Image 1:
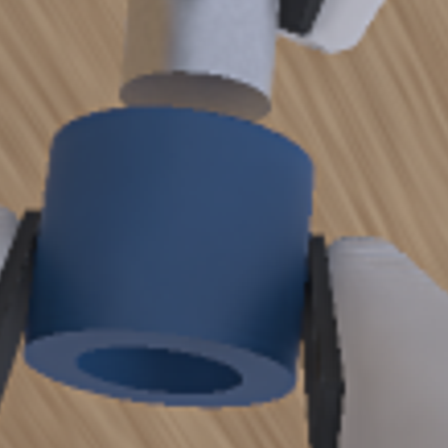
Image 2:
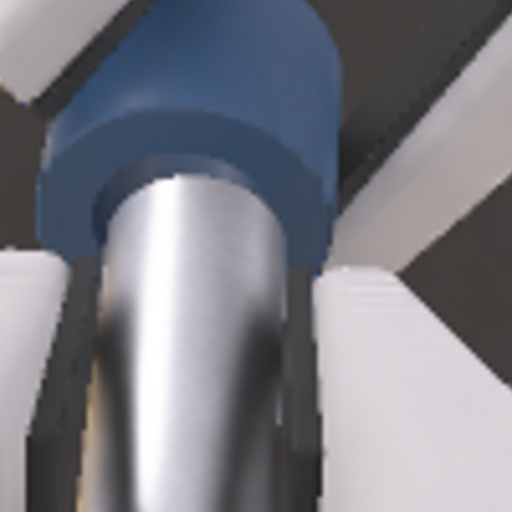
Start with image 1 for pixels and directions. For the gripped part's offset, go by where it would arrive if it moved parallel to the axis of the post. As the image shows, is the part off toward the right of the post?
No

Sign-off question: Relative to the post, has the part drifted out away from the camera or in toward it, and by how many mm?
Out away from the camera, 2.1 mm

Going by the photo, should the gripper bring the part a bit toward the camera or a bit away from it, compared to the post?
A bit toward the camera, 2.1 mm.

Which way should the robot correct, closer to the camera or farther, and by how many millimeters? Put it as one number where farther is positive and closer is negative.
-2.1 mm
